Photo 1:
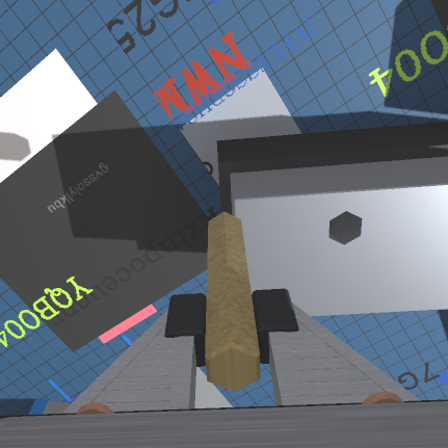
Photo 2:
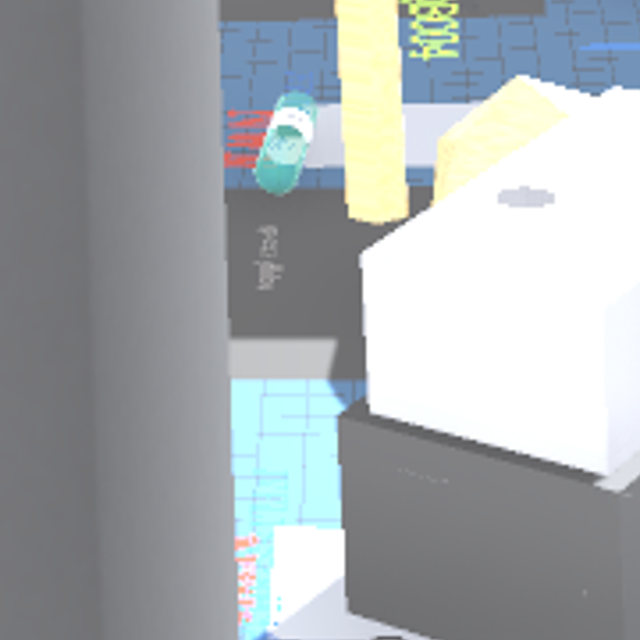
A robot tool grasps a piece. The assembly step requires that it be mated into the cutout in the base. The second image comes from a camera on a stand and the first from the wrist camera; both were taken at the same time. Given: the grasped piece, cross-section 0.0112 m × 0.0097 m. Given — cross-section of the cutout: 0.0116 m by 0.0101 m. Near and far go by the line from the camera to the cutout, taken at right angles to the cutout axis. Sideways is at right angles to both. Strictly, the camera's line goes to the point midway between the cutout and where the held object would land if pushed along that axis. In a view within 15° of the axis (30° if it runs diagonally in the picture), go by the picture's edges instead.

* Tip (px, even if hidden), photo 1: (225, 228)
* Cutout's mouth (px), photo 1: (345, 228)
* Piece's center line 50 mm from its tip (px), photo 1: (229, 314)
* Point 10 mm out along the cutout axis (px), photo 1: (353, 240)
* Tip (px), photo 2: (378, 212)
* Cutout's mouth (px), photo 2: (525, 197)
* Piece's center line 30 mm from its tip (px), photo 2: (368, 46)
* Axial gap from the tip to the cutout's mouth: 9.6 mm
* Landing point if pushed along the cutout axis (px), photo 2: (380, 265)
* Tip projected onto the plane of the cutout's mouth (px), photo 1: (224, 217)
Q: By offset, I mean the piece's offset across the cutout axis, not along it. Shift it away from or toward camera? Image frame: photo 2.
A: Away
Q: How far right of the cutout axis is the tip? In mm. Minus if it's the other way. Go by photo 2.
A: -25.0
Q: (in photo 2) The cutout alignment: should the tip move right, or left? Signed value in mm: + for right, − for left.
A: 25.0
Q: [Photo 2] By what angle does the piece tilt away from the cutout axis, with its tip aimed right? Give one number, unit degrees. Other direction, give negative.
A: 0
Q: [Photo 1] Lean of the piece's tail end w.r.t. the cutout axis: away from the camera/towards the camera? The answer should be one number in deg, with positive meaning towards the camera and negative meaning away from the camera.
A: 0
